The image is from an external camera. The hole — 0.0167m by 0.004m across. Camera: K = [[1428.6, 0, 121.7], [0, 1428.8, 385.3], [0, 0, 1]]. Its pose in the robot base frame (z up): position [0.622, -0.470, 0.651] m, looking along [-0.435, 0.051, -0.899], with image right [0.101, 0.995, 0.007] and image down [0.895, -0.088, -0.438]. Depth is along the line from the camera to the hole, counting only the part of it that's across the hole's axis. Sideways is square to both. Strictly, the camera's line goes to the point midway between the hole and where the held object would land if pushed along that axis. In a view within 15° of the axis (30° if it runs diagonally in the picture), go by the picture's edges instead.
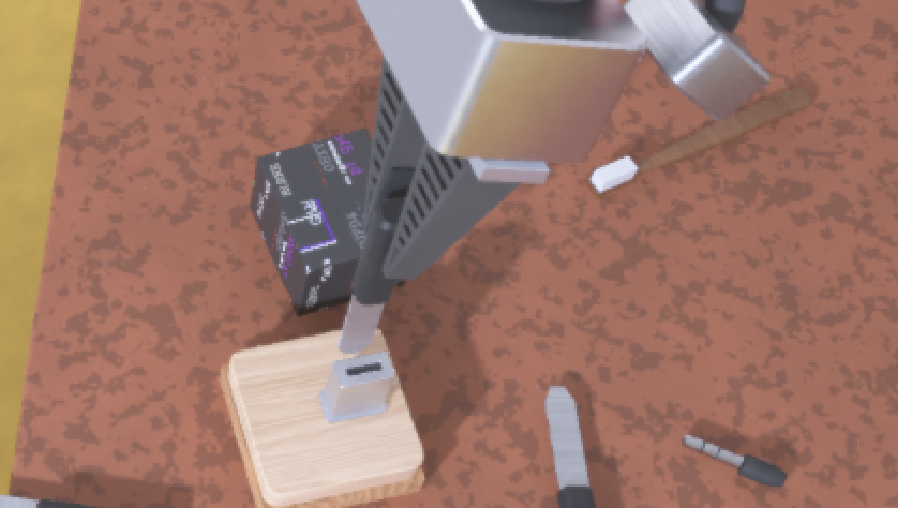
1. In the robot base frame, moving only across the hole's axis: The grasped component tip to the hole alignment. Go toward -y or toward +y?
+y
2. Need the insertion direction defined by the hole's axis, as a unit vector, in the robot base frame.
[0.00, 0.00, -1.00]
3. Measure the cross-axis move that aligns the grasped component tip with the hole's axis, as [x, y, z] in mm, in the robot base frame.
[2.8, 7.4, 0.0]
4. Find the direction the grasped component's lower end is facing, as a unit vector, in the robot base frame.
[0.00, 0.00, -1.00]
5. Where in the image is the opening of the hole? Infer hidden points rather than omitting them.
[364, 368]
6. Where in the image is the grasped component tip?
[351, 352]
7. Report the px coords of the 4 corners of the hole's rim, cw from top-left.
[345, 368], [380, 361], [383, 368], [348, 376]
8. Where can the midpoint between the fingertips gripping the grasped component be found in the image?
[388, 250]
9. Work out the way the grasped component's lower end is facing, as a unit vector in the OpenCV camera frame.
[-0.01, 0.44, 0.90]
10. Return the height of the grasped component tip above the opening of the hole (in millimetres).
12
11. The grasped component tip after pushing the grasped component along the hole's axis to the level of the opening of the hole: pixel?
[347, 364]
